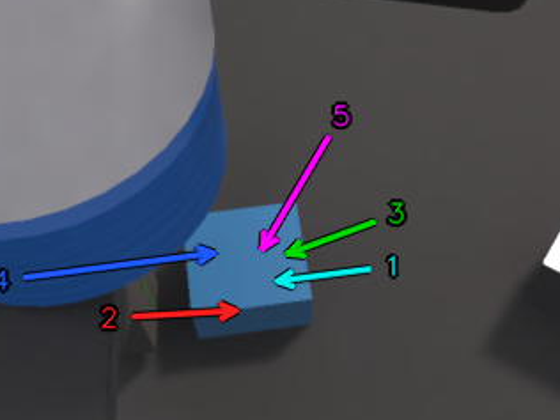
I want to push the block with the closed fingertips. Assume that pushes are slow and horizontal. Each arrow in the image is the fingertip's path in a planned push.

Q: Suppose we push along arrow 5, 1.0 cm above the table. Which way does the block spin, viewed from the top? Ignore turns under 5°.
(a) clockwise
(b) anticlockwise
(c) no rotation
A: a
